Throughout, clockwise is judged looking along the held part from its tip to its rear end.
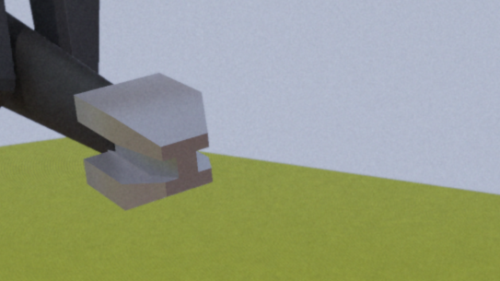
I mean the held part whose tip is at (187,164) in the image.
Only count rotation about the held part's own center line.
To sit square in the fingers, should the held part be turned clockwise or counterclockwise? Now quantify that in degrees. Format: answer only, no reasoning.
clockwise, 17 degrees

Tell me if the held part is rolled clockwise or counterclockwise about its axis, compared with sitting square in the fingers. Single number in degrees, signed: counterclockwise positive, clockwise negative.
+17
